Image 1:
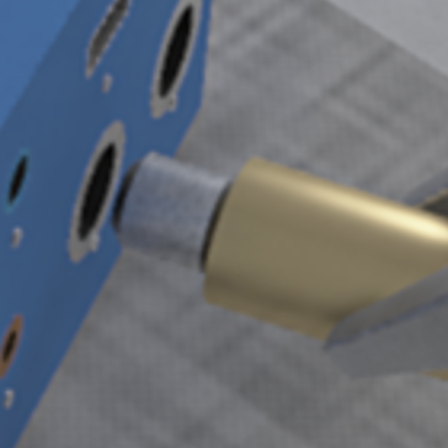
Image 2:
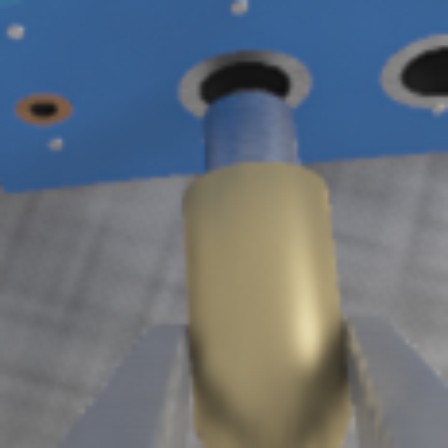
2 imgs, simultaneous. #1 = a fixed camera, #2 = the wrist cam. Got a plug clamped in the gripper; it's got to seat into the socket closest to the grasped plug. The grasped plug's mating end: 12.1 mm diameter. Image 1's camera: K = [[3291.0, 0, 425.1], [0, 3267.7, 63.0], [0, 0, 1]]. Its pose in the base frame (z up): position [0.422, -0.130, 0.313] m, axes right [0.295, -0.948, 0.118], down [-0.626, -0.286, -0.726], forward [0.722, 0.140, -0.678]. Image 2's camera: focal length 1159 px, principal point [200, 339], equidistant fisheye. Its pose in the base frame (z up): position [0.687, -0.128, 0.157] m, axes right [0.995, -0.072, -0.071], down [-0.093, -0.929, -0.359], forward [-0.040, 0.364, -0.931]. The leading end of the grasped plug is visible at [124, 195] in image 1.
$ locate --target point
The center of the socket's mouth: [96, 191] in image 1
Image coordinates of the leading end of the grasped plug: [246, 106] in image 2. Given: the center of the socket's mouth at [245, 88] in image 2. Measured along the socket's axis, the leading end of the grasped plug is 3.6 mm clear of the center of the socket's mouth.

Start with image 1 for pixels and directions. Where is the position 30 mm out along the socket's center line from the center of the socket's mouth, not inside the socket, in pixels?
[328, 263]
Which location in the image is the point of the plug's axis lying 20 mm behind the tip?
[278, 245]
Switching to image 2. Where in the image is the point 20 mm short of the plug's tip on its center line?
[258, 240]
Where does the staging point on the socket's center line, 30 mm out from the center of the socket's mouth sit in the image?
[266, 289]
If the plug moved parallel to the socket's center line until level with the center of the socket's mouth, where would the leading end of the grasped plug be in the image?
[244, 84]
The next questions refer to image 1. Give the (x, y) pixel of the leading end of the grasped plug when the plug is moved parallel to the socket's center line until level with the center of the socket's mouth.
[96, 187]
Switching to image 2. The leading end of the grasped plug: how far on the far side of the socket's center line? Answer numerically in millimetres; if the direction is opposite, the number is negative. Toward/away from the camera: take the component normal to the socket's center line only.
-0.8
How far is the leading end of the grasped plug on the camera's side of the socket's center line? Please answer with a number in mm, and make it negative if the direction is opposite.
0.8
